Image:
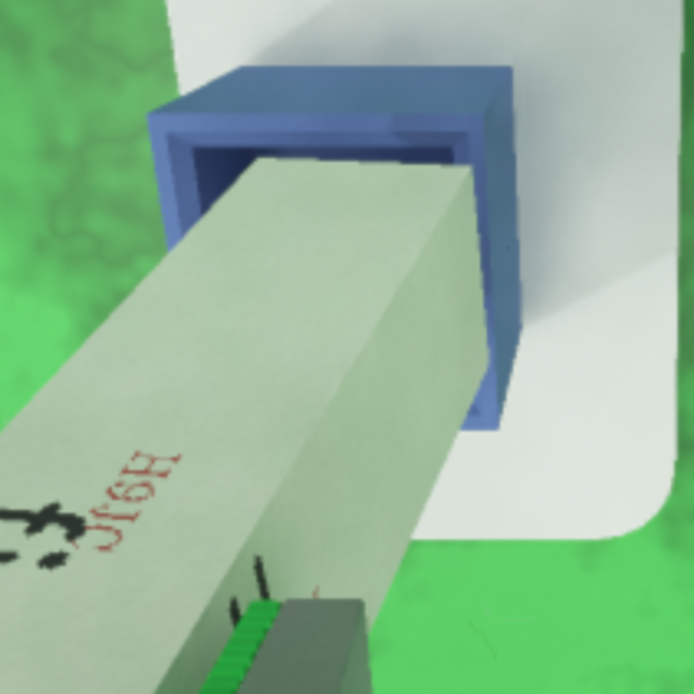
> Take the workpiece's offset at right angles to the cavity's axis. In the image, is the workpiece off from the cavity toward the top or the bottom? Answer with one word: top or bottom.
top
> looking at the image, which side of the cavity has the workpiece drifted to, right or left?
right
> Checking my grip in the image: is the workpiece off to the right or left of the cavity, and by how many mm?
Right, 7 mm
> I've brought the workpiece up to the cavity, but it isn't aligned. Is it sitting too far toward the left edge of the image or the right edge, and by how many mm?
The right edge, 7 mm
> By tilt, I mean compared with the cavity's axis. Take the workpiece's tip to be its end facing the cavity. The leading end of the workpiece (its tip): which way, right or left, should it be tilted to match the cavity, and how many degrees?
Left, 8°
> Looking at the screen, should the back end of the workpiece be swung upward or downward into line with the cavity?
upward
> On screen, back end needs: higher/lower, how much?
Higher, 10°
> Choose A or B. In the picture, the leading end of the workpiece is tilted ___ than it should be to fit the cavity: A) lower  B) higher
B
